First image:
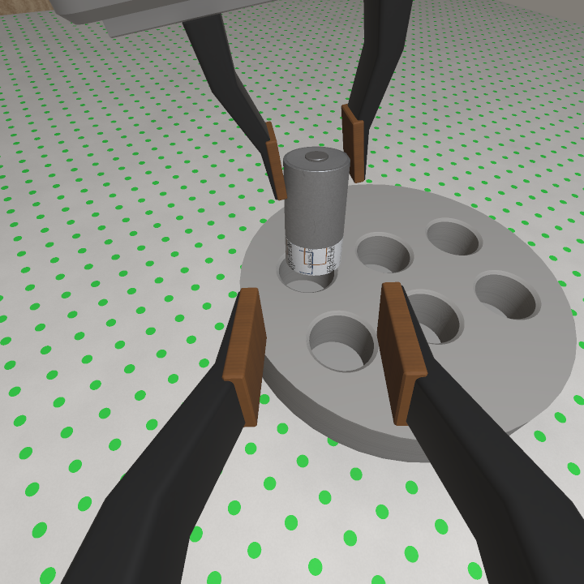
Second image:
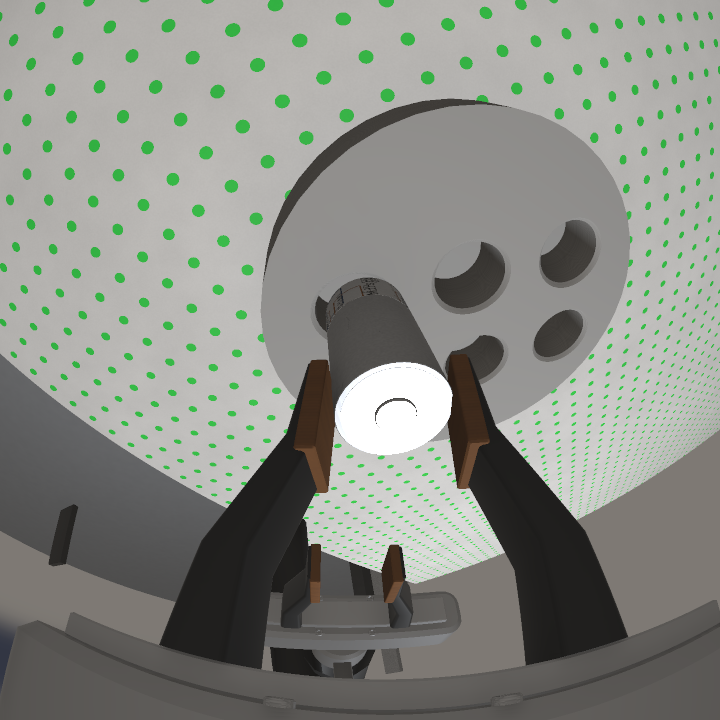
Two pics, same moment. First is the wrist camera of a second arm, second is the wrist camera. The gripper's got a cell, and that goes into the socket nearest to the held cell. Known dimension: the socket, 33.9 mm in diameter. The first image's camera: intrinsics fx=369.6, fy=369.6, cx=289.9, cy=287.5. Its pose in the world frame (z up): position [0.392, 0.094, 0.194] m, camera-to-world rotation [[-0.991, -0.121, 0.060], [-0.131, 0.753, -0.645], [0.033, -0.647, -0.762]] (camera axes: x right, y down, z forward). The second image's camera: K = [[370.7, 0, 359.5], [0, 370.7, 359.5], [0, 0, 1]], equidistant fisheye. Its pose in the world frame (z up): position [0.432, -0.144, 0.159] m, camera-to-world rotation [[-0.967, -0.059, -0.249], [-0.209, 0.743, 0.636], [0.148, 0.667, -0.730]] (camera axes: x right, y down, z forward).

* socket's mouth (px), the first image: [306, 268]
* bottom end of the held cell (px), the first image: [313, 259]
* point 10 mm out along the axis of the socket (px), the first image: [308, 257]
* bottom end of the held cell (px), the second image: [366, 315]
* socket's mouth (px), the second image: [355, 311]
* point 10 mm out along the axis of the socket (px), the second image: [358, 325]
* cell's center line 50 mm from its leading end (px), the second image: [388, 389]
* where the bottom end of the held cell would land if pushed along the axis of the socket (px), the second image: [363, 306]
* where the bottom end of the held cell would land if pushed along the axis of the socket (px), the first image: [312, 266]

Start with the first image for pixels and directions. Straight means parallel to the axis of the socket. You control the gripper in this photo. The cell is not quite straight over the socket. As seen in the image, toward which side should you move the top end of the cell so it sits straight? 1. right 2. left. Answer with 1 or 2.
1

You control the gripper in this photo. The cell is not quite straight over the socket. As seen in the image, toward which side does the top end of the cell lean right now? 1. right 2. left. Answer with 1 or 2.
2

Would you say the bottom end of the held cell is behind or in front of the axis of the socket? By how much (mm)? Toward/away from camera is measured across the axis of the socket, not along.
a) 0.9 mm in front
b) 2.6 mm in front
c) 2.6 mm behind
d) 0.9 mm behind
c

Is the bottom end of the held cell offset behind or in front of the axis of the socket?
behind

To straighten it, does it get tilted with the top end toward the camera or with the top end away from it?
Top toward

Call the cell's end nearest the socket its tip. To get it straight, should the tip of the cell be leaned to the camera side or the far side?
Lean it 9° to the far side.

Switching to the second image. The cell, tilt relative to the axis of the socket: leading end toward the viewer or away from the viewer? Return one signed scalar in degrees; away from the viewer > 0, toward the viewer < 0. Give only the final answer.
10
